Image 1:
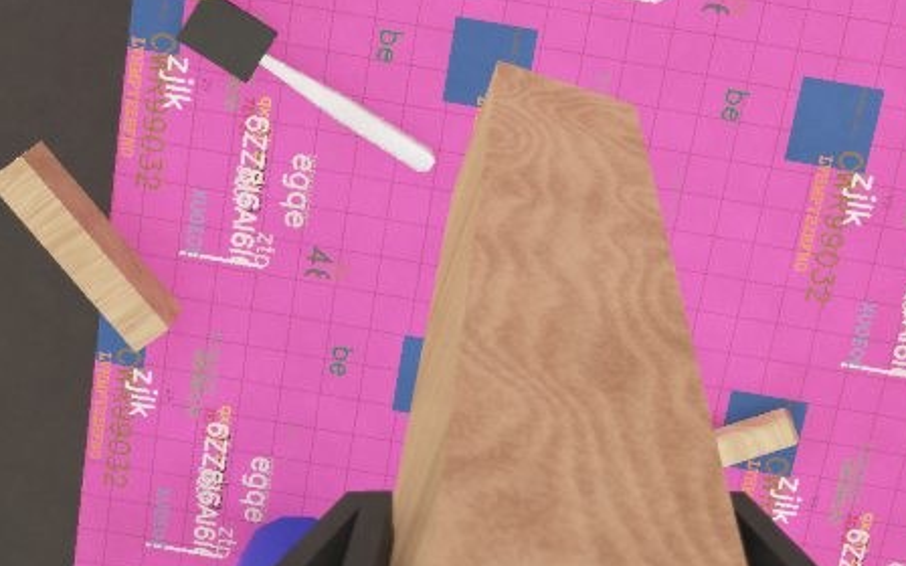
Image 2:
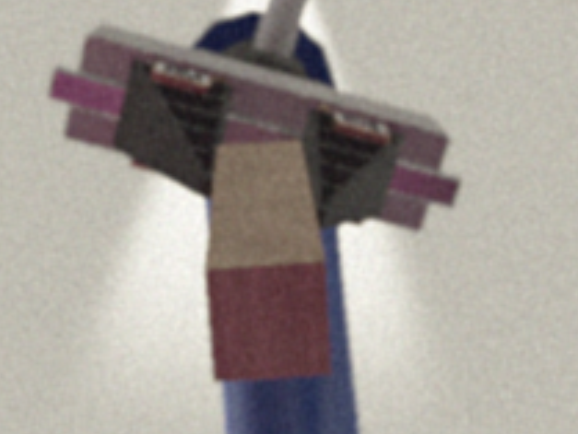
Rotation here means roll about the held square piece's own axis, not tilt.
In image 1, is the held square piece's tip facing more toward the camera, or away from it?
away
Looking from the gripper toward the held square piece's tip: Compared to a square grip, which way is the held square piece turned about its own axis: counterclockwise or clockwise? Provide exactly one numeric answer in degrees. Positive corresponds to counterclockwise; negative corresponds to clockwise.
-19
